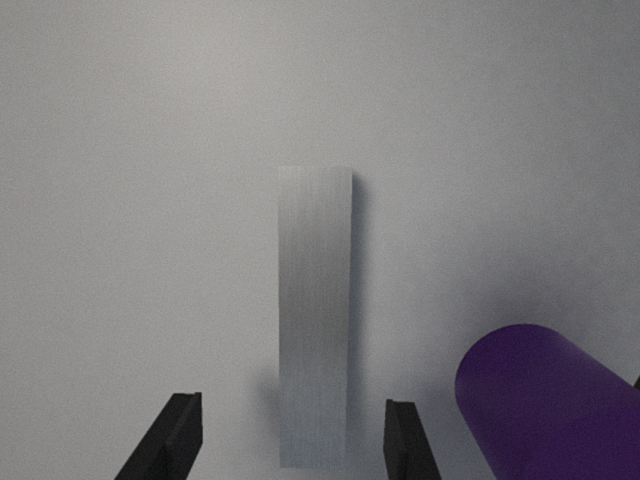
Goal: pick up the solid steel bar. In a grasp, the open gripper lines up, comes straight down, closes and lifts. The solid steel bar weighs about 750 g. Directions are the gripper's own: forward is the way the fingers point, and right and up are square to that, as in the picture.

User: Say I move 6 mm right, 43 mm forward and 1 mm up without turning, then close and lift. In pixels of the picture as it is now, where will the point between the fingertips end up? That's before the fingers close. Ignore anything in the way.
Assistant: [314, 359]

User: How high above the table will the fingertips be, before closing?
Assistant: 13 mm

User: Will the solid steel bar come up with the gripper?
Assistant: Yes.

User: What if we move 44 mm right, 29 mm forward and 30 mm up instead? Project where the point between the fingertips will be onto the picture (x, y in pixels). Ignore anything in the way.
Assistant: [410, 312]

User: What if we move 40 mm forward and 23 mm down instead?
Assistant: [300, 412]

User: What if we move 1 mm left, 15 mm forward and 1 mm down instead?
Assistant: [294, 399]

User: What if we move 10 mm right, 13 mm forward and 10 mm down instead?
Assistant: [322, 423]
